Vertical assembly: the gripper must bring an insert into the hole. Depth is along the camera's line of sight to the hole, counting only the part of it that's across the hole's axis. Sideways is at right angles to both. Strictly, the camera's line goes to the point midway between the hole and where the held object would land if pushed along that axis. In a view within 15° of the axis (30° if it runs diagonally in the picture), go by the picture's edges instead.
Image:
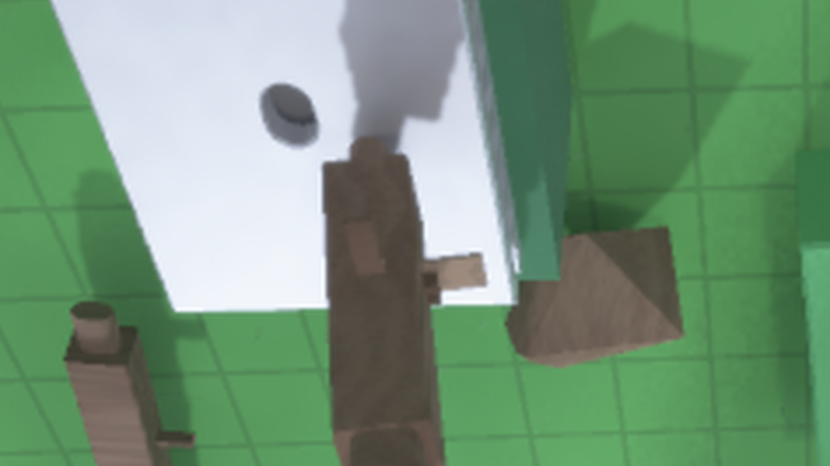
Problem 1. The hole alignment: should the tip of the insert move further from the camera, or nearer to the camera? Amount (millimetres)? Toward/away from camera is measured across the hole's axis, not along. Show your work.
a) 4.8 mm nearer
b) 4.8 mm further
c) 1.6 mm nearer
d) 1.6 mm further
Tip at [370, 160], hole at [289, 116]
Gap along the axis ≈ 0.4 mm
Pushed straight in, it lands at [371, 157]
Its miss has a component of 14.3 px further from the camera
Scale that way ≈ 8.7 px/mm
Offset = 14.3 / 8.7 = 1.6 mm
Final answer: c
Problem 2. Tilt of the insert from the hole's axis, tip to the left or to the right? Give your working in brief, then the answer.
Tip at [370, 160]
30 mm back along its center line: [384, 362]
If it were straight, that would be at [332, 367]
The difference has a component of 49.7 px to the right
At about 11.95 px/mm, that's 49.7 / 11.95 = 4.2 mm
Its back end leans asin(4.2 / 30) = 8° that way, so its tip points to the left
Final answer: left
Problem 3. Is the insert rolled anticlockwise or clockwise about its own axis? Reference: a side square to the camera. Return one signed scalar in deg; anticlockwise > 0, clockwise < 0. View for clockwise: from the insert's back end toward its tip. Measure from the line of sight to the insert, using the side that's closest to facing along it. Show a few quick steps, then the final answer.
Across its tip, its midline runs from [350, 162] to [390, 158]
Square to the camera, that would run from [350, 159] to [391, 160]
So it's rolled about 9° anticlockwise
Final answer: 9
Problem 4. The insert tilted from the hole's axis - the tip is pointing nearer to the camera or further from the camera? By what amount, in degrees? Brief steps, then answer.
Tip at [370, 160]
30 mm back along its center line: [384, 362]
If it were straight, that would be at [332, 367]
The difference has a component of 16.0 px nearer to the camera
At about 8.49 px/mm, that's 16.0 / 8.49 = 1.9 mm
Its back end leans asin(1.9 / 30) = 4° that way, so its tip points further from the camera
Final answer: 4° further
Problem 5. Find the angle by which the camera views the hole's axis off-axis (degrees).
36
